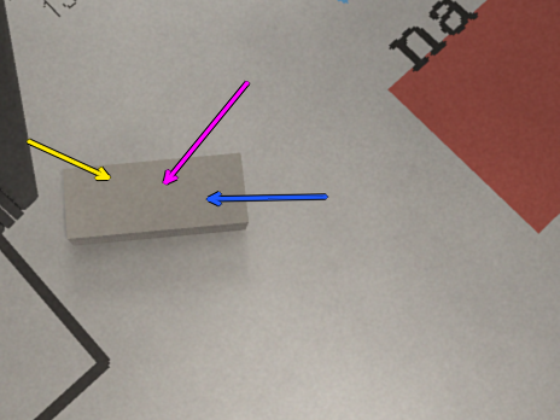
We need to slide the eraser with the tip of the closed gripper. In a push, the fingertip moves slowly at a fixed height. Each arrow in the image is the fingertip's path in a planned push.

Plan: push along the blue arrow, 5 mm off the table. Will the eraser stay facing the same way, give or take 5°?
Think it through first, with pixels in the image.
The push goes from [325, 196] to [209, 198].
In the image, it goes mostly left.
The center of mass is at [155, 199].
The push's line passes through the center of mass.
Pushing left, through the center of mass, slides it with almost no turn.
Answer: Yes
